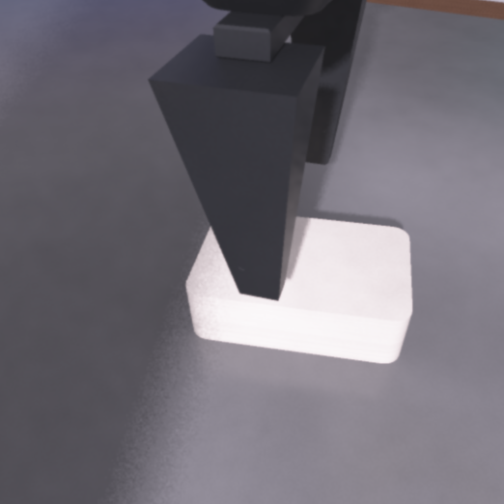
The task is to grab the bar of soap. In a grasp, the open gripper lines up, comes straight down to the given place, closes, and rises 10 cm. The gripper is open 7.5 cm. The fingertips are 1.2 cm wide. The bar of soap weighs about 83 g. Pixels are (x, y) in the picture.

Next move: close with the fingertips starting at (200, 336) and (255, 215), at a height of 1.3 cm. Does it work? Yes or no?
Yes
